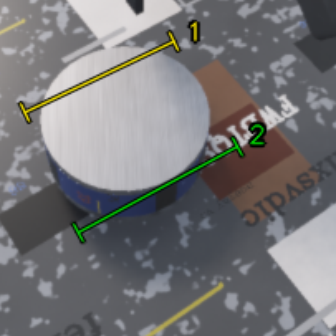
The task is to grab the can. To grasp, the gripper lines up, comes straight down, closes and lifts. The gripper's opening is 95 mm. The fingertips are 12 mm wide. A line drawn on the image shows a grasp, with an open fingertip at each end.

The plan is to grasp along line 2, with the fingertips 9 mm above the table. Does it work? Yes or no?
No
